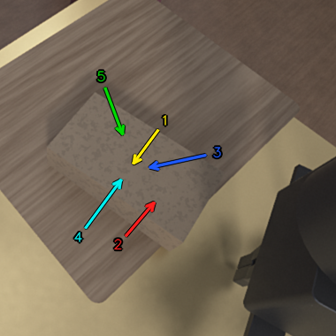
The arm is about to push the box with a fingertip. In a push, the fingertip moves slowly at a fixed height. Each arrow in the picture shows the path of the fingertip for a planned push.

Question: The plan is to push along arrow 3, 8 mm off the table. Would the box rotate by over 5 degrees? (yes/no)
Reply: yes
